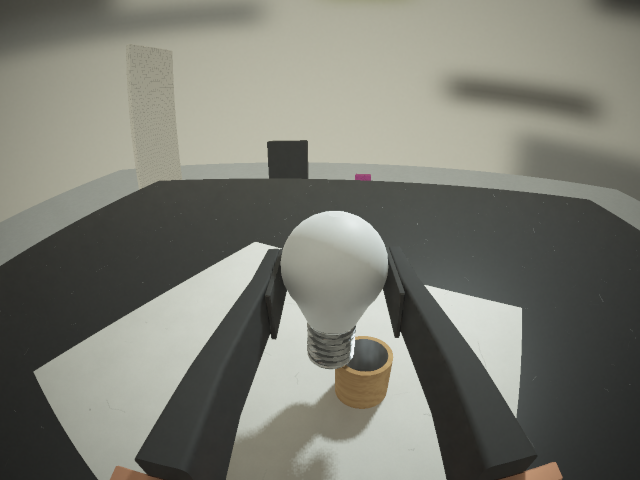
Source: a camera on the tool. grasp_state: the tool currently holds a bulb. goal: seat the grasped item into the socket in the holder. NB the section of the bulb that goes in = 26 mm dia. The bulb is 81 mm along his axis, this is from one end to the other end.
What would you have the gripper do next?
Move the bulb 19 mm right and 3 mm away from the camera. Then push it straight in.

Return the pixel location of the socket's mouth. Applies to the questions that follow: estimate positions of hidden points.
[364, 354]

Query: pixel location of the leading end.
[330, 354]

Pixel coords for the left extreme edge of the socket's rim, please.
[340, 353]

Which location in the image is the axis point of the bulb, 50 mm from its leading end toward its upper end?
[333, 276]

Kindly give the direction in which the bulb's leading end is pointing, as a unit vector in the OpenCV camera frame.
[-0.02, 0.92, 0.40]

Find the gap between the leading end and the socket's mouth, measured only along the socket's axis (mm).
2 mm

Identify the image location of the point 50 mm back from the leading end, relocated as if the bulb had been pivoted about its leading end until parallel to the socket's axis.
[330, 276]

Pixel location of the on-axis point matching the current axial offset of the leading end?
[364, 352]

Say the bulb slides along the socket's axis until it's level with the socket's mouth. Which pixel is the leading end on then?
[330, 356]
